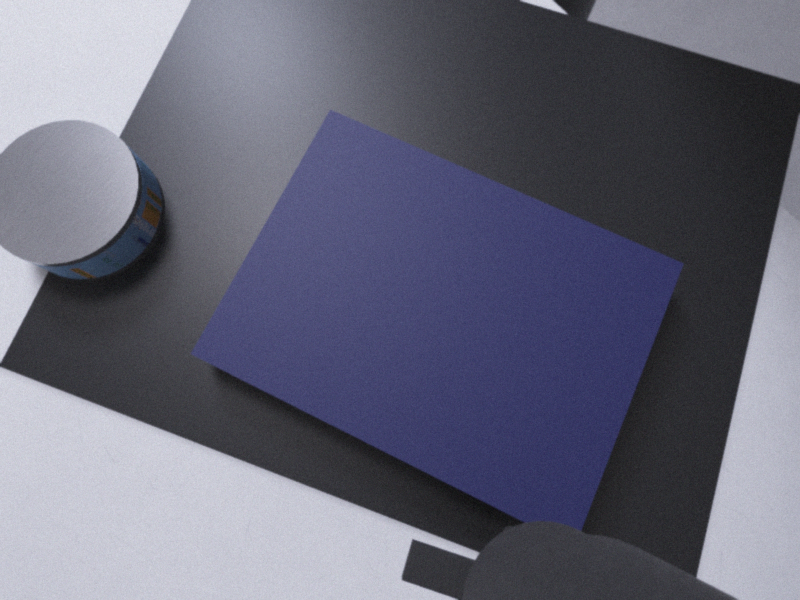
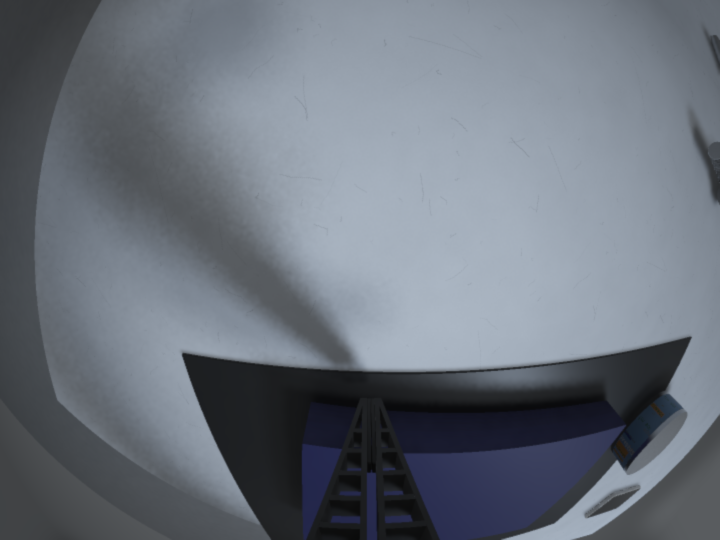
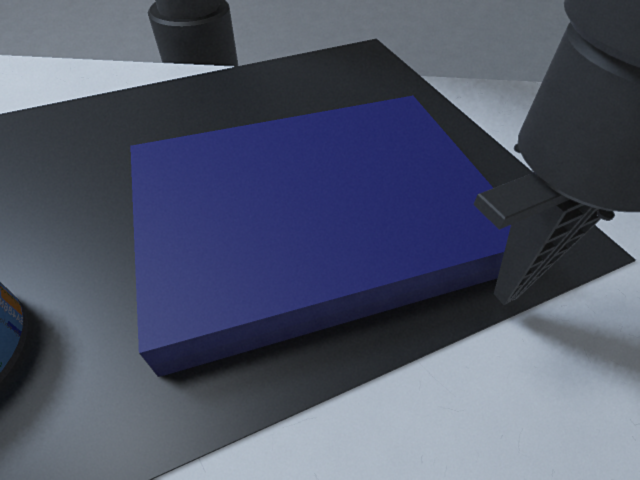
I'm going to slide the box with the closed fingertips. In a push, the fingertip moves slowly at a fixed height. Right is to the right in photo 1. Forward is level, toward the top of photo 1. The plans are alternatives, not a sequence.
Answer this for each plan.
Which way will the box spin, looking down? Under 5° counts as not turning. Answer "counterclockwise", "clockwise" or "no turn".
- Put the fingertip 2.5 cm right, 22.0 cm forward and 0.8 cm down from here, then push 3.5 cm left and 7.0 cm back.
no turn
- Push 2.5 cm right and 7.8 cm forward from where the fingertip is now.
counterclockwise
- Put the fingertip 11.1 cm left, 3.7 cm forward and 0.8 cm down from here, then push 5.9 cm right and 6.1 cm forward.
no turn
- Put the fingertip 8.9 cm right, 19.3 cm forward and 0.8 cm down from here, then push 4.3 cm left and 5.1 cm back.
clockwise
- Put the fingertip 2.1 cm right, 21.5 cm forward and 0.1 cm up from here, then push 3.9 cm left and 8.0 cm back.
no turn
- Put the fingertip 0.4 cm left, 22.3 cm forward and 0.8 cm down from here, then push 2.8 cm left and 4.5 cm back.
counterclockwise
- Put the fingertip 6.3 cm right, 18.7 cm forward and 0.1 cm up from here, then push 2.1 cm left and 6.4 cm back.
clockwise
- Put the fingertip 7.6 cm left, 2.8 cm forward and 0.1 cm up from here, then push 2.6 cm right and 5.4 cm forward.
no turn
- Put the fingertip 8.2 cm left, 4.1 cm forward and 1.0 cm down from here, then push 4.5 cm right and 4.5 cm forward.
counterclockwise
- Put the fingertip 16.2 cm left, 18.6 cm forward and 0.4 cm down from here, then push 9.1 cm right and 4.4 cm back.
no turn
